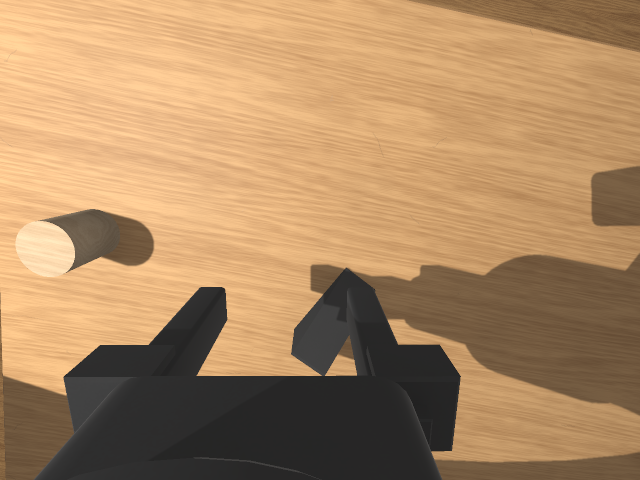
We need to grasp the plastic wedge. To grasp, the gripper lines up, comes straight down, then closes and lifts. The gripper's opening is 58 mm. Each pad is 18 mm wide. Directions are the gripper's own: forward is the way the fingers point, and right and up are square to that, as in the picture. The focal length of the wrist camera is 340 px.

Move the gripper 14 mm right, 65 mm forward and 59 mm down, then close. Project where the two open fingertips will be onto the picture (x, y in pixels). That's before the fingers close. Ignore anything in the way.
(274, 343) and (355, 343)

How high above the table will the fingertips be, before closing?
16 mm

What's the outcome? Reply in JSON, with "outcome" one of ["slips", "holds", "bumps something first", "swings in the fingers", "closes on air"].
{"outcome": "holds"}

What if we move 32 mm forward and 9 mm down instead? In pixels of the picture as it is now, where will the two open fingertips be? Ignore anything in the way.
(241, 296) and (341, 296)

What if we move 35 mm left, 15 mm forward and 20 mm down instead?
(170, 327) and (278, 327)

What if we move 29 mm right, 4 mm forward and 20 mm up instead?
(286, 262) and (406, 262)

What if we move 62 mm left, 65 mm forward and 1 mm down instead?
(158, 264) and (245, 265)

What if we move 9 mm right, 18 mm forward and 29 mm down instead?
(254, 339) and (359, 339)

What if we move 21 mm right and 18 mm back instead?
(265, 321) and (399, 322)

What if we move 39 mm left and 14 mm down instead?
(147, 331) and (266, 331)

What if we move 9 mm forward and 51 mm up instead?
(225, 196) and (347, 196)
